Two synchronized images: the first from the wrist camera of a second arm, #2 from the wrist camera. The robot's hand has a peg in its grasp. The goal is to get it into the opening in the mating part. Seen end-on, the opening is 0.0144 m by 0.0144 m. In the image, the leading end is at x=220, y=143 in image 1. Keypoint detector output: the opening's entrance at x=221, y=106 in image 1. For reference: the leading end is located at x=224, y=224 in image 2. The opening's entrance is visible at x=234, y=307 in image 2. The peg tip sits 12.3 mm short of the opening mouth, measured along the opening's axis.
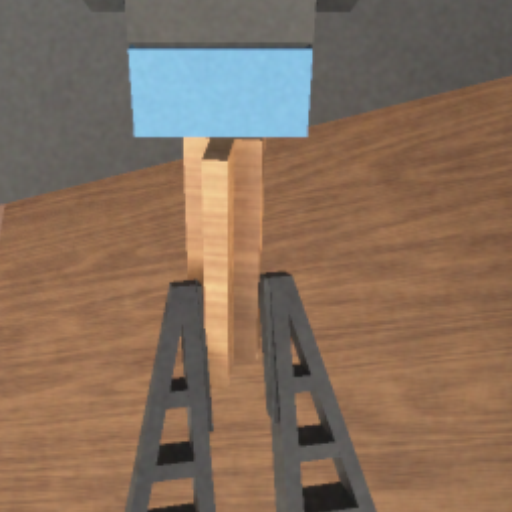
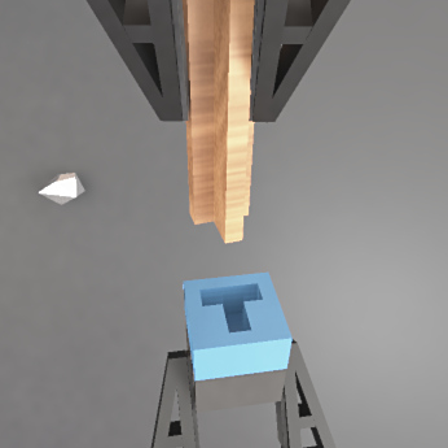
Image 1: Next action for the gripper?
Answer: Twist the peg 8 degrees clockwise, as seen from its back end. Move the peg 16 mm closer to the camera. Then slide it straight in.
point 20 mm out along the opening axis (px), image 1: x=221, y=231
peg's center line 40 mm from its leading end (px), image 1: x=221, y=333
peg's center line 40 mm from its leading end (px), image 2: x=228, y=41
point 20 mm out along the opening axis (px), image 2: x=237, y=239
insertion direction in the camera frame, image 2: [-0.01, 0.74, 0.68]
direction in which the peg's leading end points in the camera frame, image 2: [-0.01, 0.73, 0.68]
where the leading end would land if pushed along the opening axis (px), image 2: x=223, y=263
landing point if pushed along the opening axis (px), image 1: x=220, y=70
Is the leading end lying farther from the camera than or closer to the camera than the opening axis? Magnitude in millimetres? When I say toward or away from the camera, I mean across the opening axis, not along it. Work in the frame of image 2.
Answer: farther, 15 mm
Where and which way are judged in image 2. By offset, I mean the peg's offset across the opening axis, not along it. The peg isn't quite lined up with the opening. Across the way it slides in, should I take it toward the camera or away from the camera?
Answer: toward
